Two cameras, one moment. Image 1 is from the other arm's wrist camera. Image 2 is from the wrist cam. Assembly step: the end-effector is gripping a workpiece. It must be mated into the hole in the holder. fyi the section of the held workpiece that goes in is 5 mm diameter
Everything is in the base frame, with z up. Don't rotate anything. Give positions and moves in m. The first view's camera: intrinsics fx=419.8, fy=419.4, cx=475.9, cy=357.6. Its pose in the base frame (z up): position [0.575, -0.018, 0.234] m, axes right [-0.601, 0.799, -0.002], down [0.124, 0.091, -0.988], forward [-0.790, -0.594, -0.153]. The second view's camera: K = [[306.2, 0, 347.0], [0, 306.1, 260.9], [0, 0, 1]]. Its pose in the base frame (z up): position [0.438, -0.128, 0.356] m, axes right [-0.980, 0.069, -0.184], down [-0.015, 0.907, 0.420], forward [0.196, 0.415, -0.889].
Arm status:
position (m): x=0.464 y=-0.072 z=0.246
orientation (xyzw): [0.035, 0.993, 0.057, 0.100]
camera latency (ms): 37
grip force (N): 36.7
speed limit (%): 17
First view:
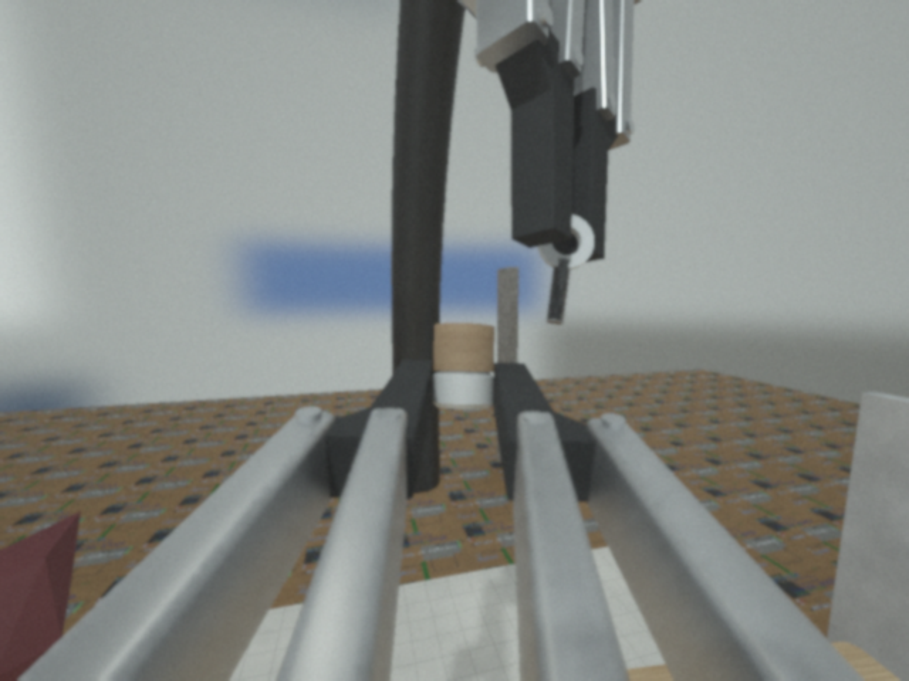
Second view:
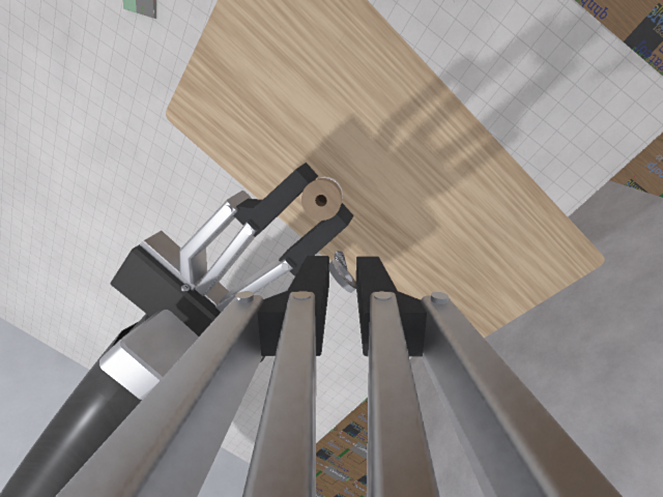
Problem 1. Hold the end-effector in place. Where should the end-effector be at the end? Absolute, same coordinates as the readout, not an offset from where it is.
x=0.464 y=-0.072 z=0.246

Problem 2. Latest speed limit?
17%
